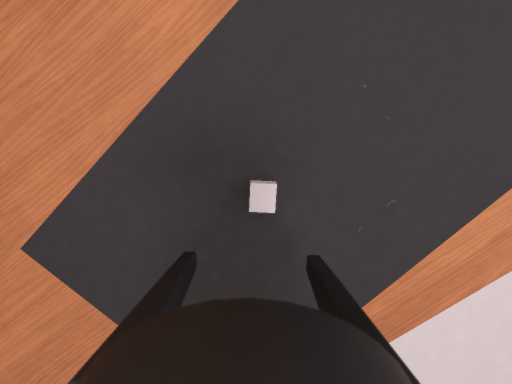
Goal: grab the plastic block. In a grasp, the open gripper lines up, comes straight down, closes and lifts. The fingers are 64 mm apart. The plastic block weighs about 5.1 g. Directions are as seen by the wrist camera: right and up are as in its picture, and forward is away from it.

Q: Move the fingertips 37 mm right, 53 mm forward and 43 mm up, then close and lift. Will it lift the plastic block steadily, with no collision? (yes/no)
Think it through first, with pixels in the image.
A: Open fingertips: (259, 187) and (339, 189)
Their height above the table: 3 mm
Way in: a finger hits the plastic block at (253, 183).
Answer: no

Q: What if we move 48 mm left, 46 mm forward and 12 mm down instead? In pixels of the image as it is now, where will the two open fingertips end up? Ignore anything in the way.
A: (148, 259) and (231, 261)

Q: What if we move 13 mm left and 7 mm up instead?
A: (174, 247) and (284, 250)

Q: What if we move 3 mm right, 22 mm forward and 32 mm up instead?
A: (209, 203) and (304, 206)
